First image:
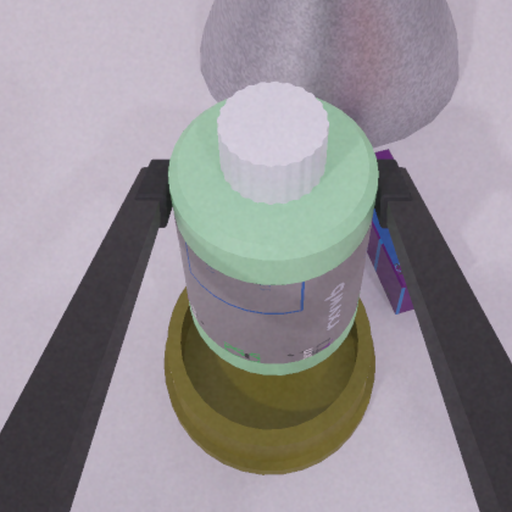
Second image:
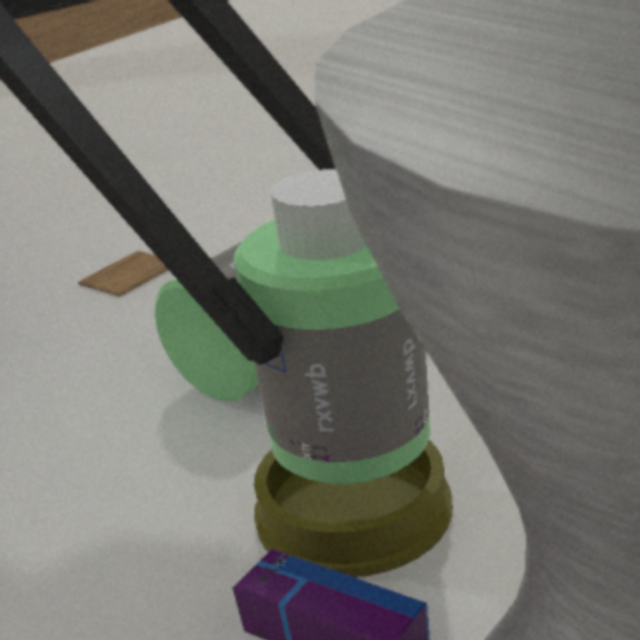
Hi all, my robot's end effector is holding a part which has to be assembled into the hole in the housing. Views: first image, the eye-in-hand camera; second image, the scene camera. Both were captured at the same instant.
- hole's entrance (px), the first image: (269, 334)
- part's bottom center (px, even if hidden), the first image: (273, 292)
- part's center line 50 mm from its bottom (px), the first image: (273, 176)
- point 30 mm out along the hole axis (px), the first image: (268, 277)
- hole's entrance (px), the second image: (348, 471)
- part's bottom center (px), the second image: (351, 441)
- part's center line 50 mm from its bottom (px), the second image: (328, 263)
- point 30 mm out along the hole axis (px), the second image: (336, 379)
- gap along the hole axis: 13.2 mm
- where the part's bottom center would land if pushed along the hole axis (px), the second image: (356, 480)
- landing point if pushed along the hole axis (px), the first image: (273, 316)
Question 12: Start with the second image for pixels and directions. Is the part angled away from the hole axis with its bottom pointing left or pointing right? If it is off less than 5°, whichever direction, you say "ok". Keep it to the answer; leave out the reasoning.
ok
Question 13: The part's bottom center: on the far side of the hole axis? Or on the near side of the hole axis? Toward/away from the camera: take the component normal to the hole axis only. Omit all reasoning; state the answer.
near side
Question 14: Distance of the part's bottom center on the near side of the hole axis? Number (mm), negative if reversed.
4.6
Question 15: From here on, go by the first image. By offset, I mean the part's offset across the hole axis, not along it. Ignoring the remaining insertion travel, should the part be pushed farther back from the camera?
No.
